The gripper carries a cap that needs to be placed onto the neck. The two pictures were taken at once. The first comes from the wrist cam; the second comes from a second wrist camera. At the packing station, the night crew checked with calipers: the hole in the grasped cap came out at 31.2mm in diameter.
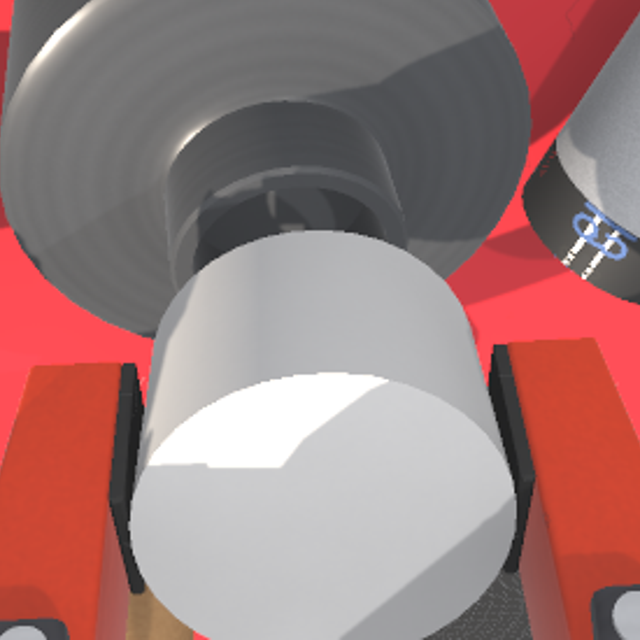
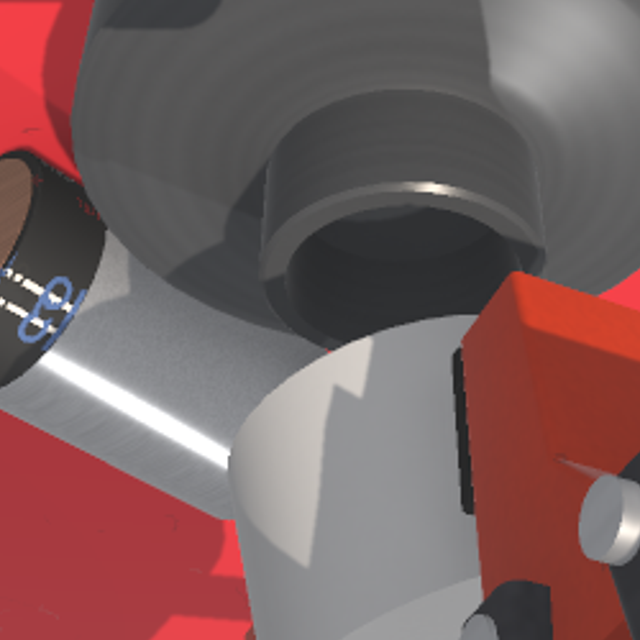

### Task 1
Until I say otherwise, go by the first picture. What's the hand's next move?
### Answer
Tilt the cap's tail end 5° to the right and 12° further from the camera, pivoting on its leading end. Shift the cap 1.0 mm further from the camera. Then slide it straight on.
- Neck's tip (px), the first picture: (291, 261)
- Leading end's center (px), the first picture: (313, 366)
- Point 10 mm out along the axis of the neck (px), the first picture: (303, 322)
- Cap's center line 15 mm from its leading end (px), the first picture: (320, 463)
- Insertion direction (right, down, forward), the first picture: [-0.16, -0.58, 0.80]
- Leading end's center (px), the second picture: (416, 432)
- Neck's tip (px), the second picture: (404, 283)
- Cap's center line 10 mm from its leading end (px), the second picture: (444, 527)
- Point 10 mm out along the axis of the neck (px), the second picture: (406, 364)
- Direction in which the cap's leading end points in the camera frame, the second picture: [-0.27, -0.69, 0.67]
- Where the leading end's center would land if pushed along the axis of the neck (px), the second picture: (412, 286)
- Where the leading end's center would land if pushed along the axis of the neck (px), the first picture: (291, 256)
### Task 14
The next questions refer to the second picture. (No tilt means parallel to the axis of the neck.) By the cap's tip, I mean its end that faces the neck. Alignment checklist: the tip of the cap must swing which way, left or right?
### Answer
right
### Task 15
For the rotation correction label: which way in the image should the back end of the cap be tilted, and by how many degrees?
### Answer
Left, 13°
